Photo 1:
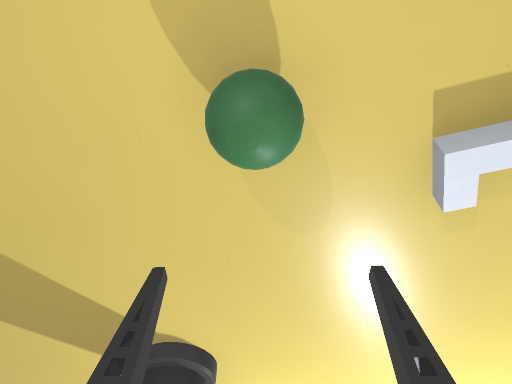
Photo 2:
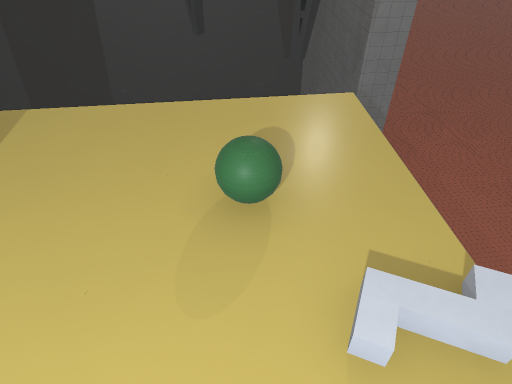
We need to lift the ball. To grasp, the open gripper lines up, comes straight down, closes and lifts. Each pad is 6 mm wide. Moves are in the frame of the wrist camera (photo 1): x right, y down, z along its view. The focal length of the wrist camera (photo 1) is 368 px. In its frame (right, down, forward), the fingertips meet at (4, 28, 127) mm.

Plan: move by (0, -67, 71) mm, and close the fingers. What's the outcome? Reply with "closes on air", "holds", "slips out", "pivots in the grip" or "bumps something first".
holds
